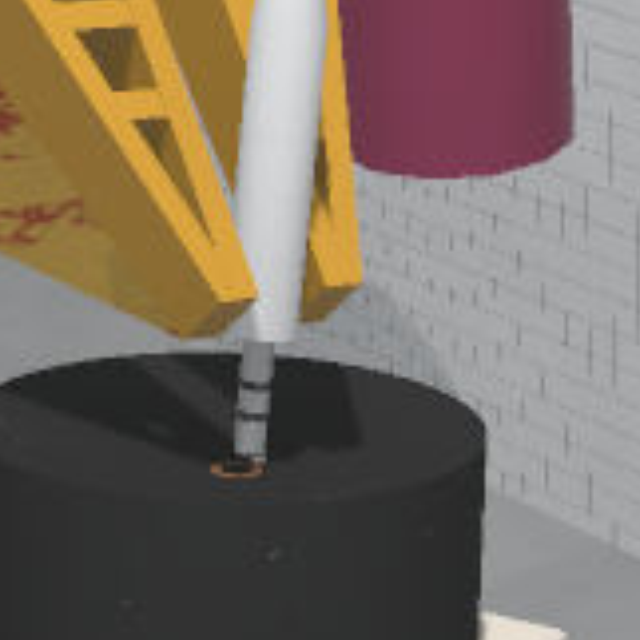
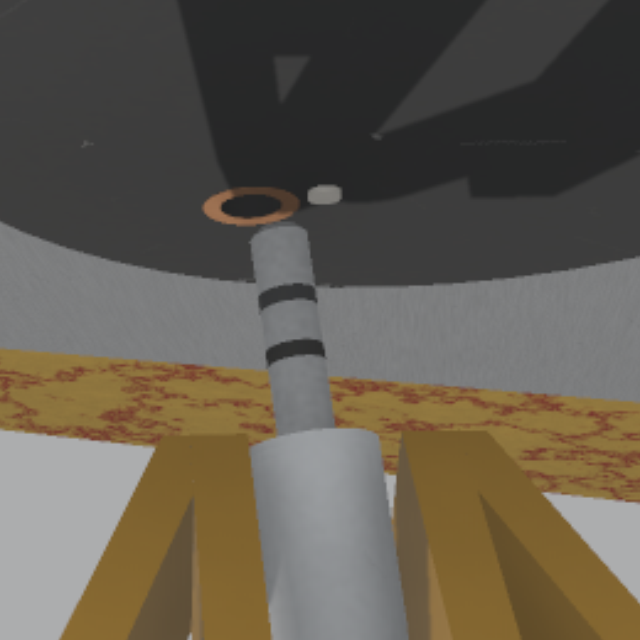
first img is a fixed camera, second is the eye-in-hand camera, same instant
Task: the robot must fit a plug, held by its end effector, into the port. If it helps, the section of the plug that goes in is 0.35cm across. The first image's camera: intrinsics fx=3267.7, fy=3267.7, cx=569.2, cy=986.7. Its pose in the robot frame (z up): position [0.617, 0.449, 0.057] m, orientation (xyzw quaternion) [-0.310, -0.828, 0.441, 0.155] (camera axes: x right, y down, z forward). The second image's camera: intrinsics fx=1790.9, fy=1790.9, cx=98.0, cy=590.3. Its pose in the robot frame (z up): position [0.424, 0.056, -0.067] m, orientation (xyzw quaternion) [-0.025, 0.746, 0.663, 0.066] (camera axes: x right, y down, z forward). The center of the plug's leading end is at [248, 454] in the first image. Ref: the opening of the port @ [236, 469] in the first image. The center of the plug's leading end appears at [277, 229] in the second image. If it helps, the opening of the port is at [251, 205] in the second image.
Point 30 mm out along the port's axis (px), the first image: [239, 207]
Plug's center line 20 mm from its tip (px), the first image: [265, 280]
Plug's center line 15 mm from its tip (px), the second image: [311, 465]
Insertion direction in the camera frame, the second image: [-0.01, -0.98, 0.18]
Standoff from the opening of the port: 1.6 mm
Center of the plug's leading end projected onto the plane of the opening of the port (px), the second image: [276, 205]
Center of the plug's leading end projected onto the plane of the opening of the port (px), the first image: [248, 467]

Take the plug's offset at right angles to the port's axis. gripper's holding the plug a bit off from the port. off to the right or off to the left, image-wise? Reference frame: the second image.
to the right

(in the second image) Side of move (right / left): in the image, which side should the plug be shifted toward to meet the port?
Left

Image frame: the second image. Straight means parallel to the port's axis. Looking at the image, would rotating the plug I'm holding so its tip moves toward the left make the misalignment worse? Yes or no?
Yes

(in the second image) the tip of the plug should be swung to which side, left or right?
right

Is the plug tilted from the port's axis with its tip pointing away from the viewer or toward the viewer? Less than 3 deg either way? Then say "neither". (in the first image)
Toward

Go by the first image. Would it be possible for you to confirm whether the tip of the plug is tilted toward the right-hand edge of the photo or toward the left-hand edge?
It is tilted toward the left-hand edge.

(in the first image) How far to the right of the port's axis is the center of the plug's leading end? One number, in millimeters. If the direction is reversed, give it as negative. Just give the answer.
1.3

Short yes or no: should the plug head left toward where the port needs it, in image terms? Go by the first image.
Yes
